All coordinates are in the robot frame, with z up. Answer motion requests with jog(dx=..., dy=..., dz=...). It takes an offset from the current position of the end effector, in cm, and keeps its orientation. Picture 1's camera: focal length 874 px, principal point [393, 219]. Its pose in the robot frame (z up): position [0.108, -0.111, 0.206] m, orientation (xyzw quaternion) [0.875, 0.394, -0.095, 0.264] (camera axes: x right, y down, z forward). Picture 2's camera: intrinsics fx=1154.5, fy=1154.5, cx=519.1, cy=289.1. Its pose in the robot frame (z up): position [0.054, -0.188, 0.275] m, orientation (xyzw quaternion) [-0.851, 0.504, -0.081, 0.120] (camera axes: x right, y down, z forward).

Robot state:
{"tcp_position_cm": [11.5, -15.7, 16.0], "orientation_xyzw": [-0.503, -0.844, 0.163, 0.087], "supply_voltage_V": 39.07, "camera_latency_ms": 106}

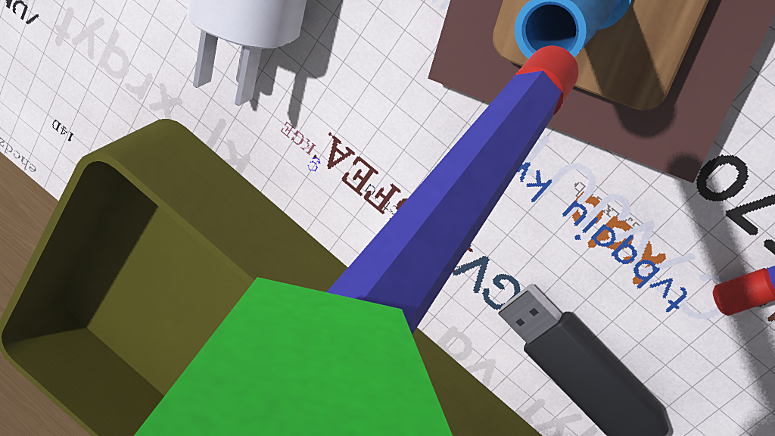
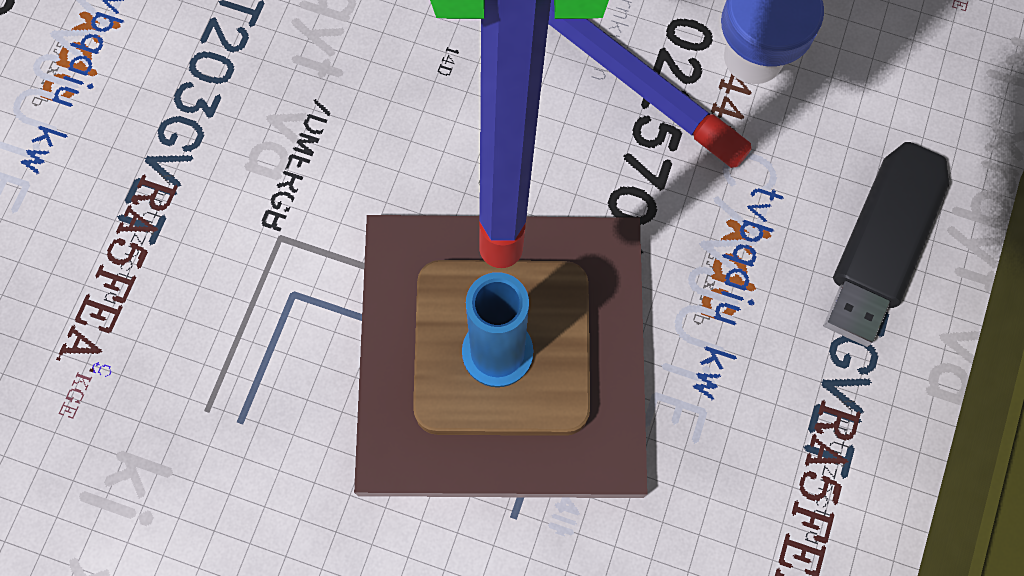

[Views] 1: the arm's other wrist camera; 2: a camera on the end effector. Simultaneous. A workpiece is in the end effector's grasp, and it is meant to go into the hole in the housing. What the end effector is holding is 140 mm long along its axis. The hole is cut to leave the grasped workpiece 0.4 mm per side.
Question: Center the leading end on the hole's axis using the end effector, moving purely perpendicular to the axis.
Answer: jog(dx=-0.5, dy=-0.2, dz=0.0)
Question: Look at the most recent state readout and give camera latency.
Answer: 106 ms
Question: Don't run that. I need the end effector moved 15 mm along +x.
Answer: jog(dx=1.5, dy=0.0, dz=0.0)
